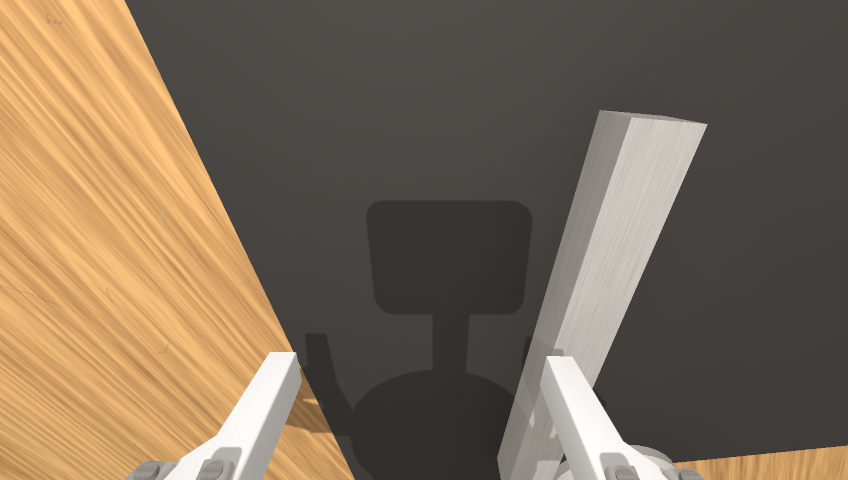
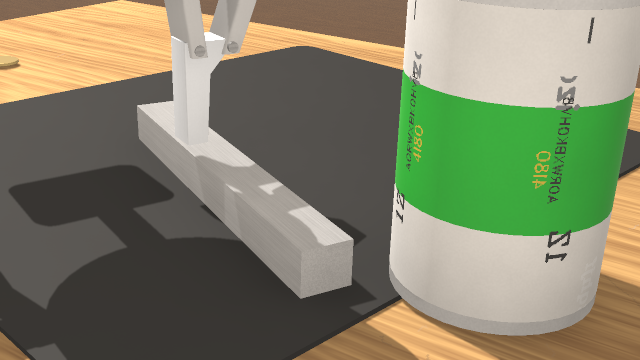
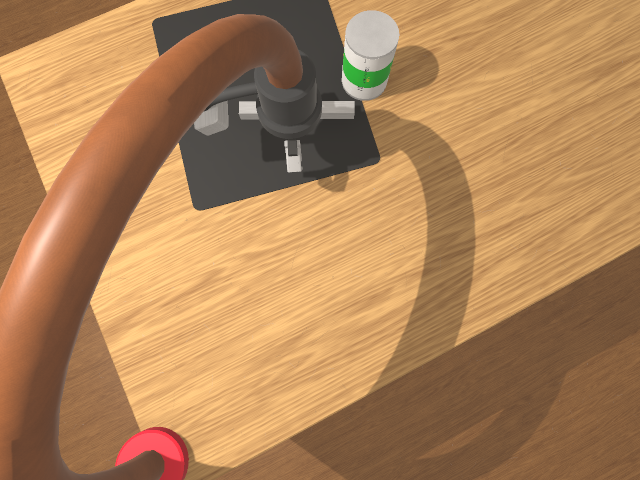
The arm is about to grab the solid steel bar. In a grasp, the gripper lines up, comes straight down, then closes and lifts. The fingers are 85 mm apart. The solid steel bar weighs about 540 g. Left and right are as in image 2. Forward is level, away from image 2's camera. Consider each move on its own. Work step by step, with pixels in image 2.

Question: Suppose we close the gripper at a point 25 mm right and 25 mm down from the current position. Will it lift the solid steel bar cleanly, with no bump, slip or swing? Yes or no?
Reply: Open fingertips: (45, 240) and (241, 195)
Their height above the table: 2 mm
Way in: a finger hits the solid steel bar at (234, 157).
Answer: No

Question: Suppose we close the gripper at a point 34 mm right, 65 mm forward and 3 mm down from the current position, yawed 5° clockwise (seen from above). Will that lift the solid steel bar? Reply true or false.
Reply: Open fingertips: (104, 129) and (274, 106)
Their height above the table: 24 mm
Way in: clear.
Between the pads: nothing. They close 6 mm short of it.
Answer: false

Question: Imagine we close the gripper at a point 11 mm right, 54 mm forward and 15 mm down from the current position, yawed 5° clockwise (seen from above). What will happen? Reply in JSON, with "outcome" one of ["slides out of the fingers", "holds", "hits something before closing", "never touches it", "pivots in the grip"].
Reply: Open fingertips: (46, 160) and (225, 133)
Their height above the table: 13 mm
Way in: clear.
The fingers overlap it by 5 mm from their tips.
Width at the pads: 22 mm
Once gripped, the pads press on it about 10° from head-on.
Weight: about 540 g
Center of mass: (224, 178), 44 mm horizontally from the middle of where it's gripped
That's more twist than the pads can resist.
Answer: {"outcome": "pivots in the grip"}
